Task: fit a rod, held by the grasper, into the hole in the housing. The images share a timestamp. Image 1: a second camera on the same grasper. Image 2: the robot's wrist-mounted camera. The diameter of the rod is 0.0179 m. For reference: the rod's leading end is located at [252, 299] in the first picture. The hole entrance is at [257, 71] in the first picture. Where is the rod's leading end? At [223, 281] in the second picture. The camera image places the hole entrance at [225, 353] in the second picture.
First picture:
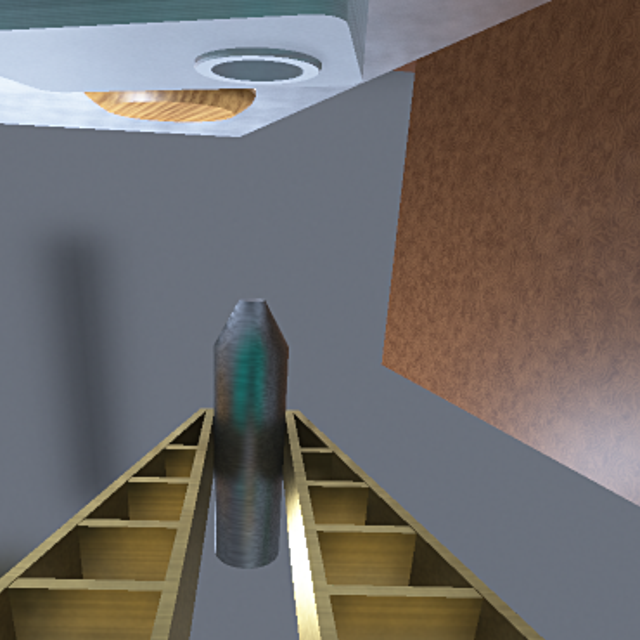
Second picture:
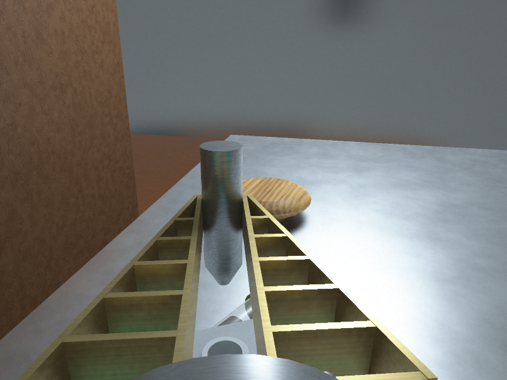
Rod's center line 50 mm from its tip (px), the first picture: [247, 492]
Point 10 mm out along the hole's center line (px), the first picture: [256, 128]
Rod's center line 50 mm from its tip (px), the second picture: [222, 184]
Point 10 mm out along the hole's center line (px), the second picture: [224, 338]
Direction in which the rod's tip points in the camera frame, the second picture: [-0.01, 0.93, 0.36]
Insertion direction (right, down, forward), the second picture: [-0.01, 0.93, 0.36]
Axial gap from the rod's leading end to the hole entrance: 44.7 mm
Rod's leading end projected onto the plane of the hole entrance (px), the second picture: [225, 353]
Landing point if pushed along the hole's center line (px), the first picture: [257, 71]

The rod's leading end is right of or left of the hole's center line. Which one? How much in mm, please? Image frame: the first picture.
0.0 mm

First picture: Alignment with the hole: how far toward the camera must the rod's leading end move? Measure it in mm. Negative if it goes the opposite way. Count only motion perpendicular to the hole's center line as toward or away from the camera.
0.0
